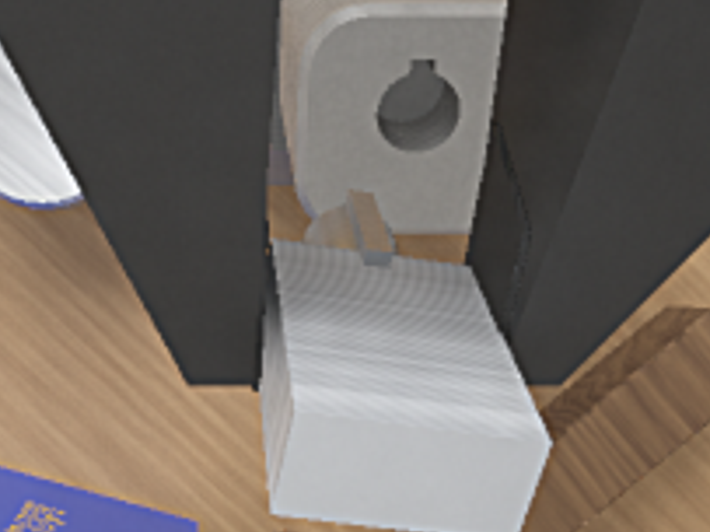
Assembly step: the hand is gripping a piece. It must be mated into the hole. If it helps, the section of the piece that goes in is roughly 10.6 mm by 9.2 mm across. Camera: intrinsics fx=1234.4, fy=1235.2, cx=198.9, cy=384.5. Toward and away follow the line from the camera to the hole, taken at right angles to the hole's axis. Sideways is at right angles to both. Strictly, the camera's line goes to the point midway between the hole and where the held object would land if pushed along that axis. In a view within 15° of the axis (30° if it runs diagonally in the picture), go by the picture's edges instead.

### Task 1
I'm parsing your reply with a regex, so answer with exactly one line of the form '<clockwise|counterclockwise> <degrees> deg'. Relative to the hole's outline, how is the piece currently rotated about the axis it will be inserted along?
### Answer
clockwise 9 deg

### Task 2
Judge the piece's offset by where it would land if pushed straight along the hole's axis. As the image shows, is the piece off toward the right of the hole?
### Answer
No

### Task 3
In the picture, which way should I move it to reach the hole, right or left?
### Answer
right

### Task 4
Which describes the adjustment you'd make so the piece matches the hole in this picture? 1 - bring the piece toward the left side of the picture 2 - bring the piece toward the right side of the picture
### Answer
2
